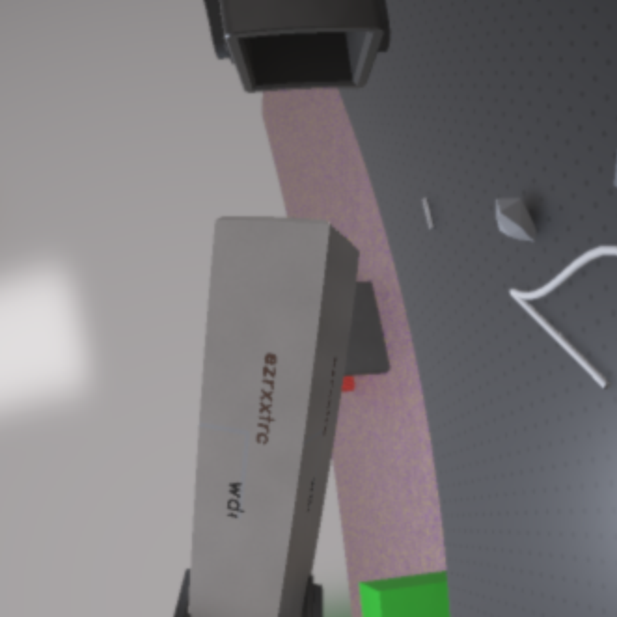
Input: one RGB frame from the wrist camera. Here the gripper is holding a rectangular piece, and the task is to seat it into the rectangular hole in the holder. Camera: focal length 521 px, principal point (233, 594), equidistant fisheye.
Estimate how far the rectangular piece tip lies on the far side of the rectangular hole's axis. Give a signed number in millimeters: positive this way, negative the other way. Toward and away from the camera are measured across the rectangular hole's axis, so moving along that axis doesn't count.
-1
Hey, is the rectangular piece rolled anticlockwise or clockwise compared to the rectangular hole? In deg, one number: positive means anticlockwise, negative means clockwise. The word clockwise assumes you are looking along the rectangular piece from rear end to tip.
16
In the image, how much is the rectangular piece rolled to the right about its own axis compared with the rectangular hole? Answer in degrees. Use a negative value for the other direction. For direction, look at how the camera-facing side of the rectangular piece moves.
-16
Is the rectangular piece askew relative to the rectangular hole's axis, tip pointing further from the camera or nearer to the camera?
Further
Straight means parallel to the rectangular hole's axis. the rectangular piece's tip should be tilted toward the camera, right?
yes
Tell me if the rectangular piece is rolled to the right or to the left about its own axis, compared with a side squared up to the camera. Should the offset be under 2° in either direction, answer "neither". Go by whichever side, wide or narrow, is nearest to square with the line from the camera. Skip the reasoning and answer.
Left
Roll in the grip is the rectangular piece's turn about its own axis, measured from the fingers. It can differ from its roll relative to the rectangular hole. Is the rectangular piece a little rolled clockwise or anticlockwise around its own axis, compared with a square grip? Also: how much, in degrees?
18° anticlockwise
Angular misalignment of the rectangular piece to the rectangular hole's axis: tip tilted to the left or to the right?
Right
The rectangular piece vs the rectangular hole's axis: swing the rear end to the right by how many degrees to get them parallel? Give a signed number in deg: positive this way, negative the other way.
10
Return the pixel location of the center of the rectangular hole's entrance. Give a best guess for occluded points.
(305, 62)
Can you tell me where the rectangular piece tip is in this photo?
(295, 230)
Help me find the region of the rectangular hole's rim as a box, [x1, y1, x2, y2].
[242, 34, 367, 89]
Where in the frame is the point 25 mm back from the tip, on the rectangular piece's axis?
(284, 336)
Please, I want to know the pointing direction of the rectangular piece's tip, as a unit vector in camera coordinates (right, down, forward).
[0.08, -0.85, -0.51]
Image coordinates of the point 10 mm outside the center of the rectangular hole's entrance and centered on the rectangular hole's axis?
(310, 99)
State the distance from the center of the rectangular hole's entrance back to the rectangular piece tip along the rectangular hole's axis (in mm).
42
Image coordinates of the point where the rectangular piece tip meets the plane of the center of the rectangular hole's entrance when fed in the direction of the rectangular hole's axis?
(275, 62)
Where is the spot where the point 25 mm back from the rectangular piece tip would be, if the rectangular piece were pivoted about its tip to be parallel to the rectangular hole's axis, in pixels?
(303, 336)
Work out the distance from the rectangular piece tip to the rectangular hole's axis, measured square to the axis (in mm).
6
